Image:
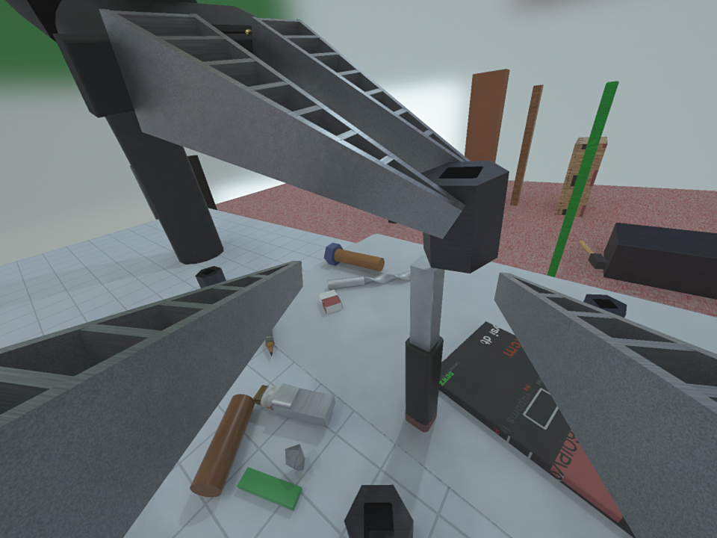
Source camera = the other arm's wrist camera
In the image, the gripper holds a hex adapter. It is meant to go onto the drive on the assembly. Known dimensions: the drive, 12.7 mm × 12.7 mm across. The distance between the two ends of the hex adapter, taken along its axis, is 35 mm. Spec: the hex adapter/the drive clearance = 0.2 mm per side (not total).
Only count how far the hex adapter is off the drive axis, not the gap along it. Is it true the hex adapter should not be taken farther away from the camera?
No
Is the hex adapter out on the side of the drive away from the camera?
No
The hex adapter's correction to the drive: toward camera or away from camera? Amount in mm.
Away from camera, 5 mm.
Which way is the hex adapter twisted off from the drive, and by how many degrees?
Counterclockwise, 9°
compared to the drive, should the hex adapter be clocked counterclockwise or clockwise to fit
clockwise
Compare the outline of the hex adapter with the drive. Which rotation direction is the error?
Counterclockwise
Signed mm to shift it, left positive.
13 mm
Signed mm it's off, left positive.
-13 mm
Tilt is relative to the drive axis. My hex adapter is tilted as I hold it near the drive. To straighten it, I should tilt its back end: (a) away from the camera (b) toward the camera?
a
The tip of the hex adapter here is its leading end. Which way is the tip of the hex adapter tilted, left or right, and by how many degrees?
Right, 4 degrees
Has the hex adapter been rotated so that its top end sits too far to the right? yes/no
no
